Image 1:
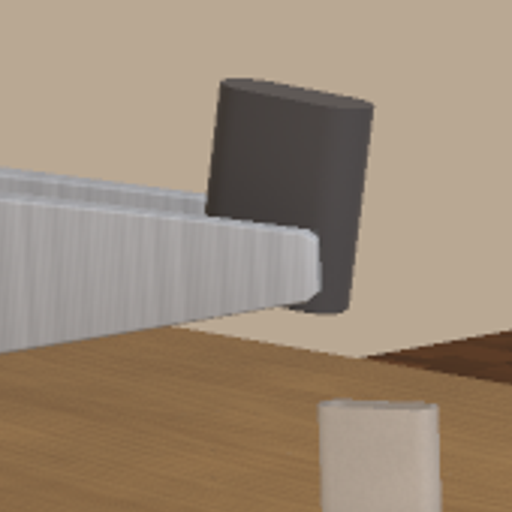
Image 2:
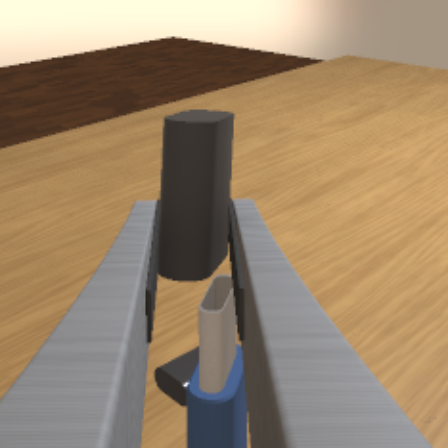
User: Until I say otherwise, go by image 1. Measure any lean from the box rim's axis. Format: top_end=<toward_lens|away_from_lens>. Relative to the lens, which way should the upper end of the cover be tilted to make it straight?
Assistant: top_end=away_from_lens

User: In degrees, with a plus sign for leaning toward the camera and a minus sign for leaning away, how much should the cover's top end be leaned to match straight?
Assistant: -4°

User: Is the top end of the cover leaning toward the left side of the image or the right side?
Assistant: Right side

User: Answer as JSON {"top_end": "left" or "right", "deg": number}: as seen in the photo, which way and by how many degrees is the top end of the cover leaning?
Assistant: {"top_end": "right", "deg": 9}

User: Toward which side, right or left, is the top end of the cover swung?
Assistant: right

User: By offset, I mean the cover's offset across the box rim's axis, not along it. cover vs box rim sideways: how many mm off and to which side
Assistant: 15.7 mm, left

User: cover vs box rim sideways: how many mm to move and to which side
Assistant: 15.7 mm, right

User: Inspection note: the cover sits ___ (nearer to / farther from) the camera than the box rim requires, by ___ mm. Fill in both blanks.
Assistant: Farther from, 8.3 mm

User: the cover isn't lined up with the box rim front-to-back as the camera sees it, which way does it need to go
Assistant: forward, toward the camera
